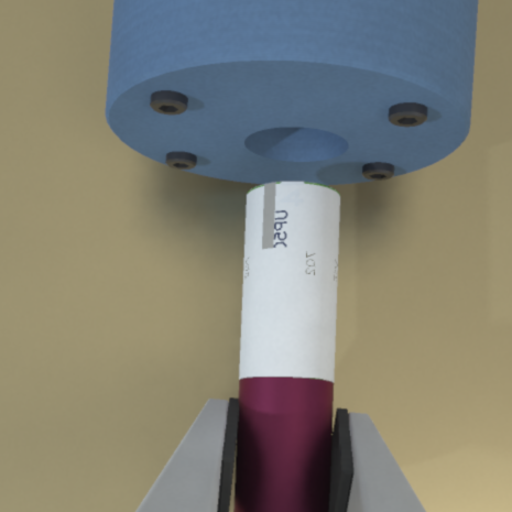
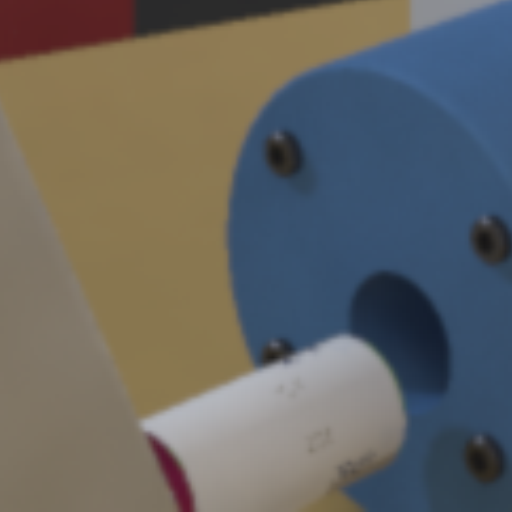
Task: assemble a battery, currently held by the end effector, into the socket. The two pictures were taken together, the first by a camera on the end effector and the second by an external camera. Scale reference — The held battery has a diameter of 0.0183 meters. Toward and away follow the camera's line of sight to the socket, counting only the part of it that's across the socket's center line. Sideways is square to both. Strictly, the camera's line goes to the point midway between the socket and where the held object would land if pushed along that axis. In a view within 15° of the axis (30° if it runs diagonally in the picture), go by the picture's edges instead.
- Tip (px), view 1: [293, 194]
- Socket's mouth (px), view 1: [296, 145]
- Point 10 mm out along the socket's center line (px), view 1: [292, 197]
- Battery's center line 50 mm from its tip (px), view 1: [283, 448]
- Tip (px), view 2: [357, 402]
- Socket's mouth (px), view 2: [399, 342]
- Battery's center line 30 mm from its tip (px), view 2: [189, 480]
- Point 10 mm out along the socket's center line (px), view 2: [345, 367]
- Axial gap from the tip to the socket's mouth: 7.9 mm
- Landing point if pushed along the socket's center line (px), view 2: [400, 382]
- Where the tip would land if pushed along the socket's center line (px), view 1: [296, 155]

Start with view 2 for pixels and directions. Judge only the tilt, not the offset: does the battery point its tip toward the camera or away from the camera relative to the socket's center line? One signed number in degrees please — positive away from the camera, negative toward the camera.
2.6

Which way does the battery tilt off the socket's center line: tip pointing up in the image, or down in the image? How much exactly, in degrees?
Down, 0.6°

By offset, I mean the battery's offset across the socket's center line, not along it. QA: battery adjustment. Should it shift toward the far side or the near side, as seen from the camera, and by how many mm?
Near side, 3.0 mm

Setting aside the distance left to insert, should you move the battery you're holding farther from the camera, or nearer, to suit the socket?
Nearer

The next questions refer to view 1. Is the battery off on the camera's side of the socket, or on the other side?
the other side

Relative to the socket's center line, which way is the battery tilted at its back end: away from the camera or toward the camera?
Toward
